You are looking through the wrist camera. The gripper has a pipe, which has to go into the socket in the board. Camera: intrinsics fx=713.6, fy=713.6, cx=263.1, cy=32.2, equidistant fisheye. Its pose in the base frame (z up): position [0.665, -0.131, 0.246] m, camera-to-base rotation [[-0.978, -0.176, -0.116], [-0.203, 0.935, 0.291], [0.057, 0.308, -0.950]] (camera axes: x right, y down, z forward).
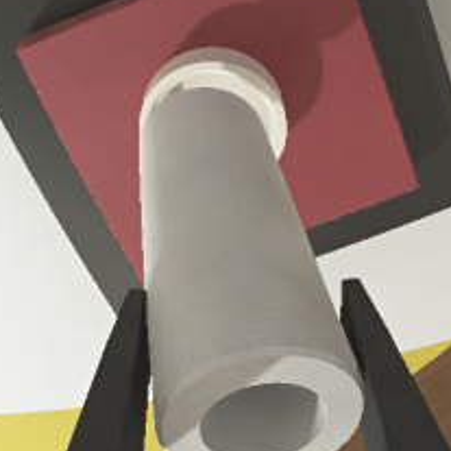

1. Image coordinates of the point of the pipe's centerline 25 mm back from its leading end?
x=214, y=199
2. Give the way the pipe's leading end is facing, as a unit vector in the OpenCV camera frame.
[-0.17, -0.33, 0.93]
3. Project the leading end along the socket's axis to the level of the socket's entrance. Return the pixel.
x=204, y=114
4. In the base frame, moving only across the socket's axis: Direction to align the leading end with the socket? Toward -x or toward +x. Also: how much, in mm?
3 mm -x
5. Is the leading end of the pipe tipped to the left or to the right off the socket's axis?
left
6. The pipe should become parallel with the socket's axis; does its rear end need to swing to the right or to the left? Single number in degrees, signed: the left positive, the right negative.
6.7
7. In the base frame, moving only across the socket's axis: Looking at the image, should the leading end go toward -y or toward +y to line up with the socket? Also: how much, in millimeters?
5 mm +y
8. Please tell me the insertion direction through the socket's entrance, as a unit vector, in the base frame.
[0.00, 0.00, -1.00]
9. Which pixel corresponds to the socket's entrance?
x=212, y=131
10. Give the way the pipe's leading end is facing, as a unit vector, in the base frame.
[0.12, 0.00, -0.99]
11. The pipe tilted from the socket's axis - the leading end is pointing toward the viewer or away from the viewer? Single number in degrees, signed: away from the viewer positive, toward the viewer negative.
-1.2
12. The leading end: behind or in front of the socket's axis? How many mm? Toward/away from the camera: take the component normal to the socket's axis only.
5 mm in front
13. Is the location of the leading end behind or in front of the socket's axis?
in front
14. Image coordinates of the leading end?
x=203, y=145
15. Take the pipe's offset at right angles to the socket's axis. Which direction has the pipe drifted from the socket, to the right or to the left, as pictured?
It has drifted to the left.
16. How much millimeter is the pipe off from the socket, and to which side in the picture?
2 mm to the left
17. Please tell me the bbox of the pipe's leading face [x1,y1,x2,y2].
[139, 87, 265, 199]
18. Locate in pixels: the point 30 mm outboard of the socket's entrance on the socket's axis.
x=211, y=185
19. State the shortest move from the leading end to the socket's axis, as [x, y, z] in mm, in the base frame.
[-3.1, 4.5, 0.0]
